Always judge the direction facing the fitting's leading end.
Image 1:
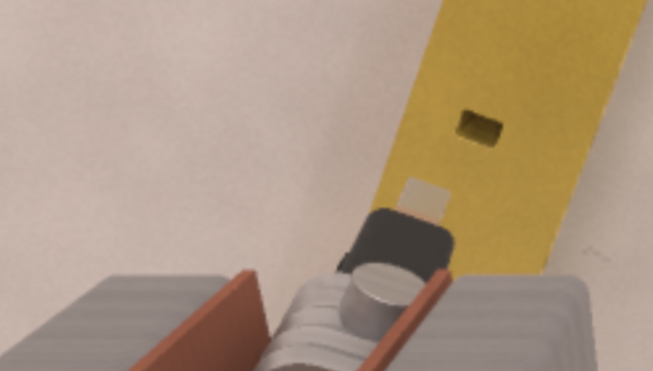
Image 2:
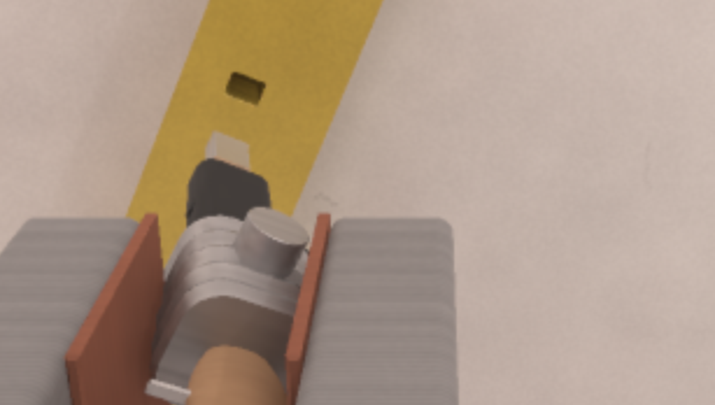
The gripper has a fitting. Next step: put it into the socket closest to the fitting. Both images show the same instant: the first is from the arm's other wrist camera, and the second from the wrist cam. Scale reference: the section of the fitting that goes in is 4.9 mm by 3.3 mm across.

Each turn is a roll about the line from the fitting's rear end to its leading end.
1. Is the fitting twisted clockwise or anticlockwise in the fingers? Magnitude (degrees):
28° anticlockwise

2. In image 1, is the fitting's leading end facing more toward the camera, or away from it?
Away
